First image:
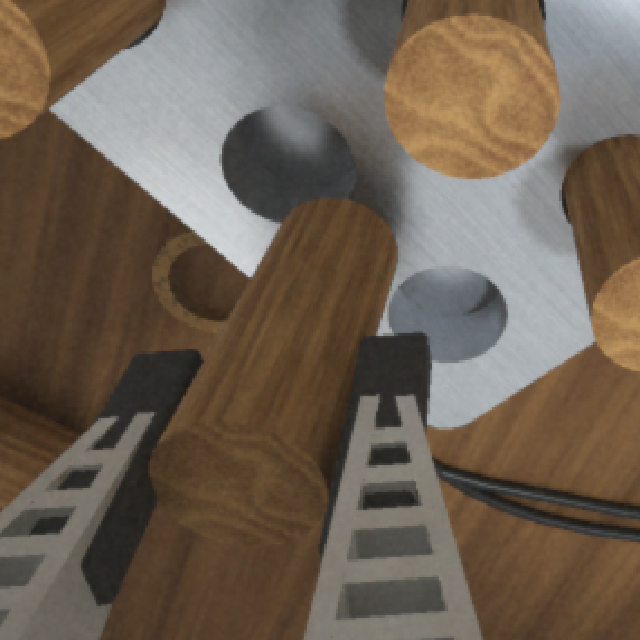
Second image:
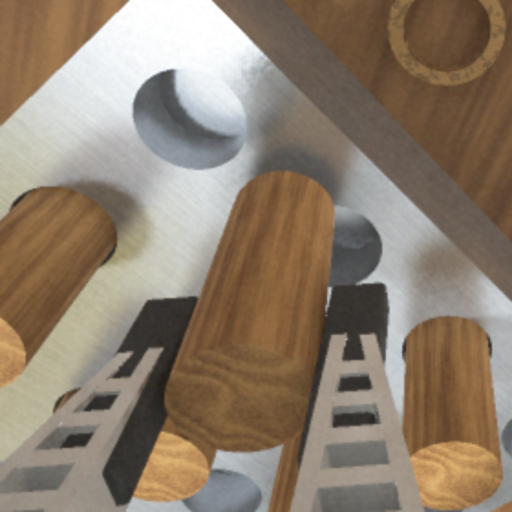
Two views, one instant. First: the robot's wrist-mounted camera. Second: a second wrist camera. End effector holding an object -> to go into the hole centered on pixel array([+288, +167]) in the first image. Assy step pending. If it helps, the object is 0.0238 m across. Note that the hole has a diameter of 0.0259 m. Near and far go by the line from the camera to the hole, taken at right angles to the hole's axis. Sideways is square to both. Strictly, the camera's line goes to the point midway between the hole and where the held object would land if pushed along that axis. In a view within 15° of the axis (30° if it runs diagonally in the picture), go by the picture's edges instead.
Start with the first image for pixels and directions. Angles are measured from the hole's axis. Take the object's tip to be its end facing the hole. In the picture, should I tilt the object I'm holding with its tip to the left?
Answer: Yes
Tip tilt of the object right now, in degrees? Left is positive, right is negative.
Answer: -4°
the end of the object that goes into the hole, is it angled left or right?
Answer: right
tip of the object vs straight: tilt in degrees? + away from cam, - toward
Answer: -2°
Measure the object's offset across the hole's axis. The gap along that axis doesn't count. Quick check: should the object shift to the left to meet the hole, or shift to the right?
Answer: It should shift to the left.
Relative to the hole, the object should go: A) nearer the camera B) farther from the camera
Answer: A
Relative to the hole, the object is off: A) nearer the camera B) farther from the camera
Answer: B
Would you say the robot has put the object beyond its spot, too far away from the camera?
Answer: Yes
